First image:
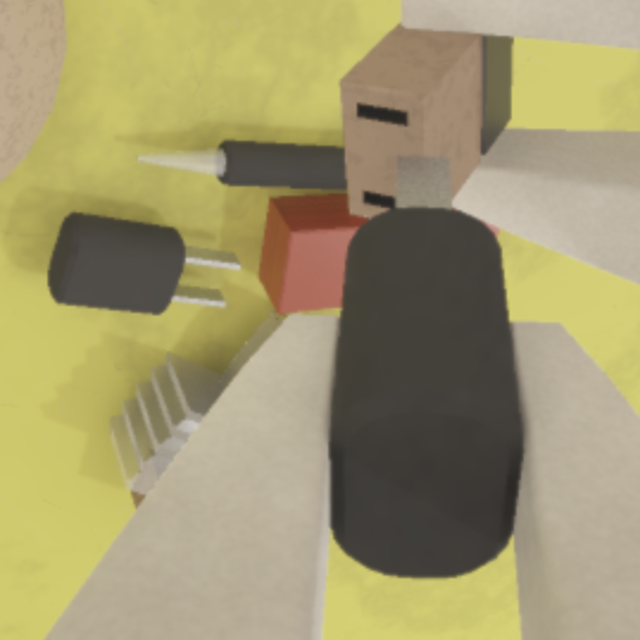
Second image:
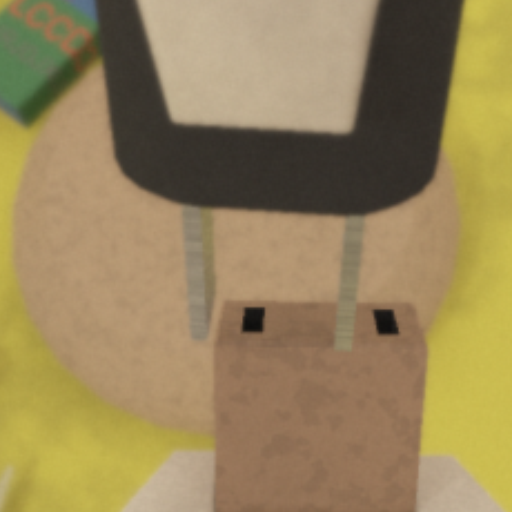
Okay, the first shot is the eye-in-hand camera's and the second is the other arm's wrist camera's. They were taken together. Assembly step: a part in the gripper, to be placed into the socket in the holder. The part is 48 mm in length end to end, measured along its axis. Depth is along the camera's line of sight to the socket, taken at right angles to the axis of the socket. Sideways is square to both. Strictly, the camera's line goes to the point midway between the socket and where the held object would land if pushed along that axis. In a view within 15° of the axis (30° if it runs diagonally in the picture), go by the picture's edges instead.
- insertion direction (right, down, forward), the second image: [-0.01, 0.90, 0.43]
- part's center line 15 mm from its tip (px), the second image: (276, 187)
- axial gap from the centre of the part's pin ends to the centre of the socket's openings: 1.8 mm
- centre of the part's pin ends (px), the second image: (273, 323)
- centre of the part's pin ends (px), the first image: (421, 204)
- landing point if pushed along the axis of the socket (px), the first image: (426, 197)
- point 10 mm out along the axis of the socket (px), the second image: (322, 218)
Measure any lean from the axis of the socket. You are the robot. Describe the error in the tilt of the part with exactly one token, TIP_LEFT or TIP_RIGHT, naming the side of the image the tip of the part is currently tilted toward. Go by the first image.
TIP_LEFT
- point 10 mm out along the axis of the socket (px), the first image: (349, 200)
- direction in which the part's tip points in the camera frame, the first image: [0.04, -0.59, 0.81]
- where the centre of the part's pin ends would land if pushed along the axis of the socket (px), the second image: (273, 342)
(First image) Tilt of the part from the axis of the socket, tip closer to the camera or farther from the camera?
farther
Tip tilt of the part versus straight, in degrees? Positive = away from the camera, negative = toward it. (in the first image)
+14°
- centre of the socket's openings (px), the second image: (319, 320)
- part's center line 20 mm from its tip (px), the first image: (422, 302)
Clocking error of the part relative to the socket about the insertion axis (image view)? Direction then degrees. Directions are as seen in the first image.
CW 4 deg
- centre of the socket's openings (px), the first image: (384, 159)
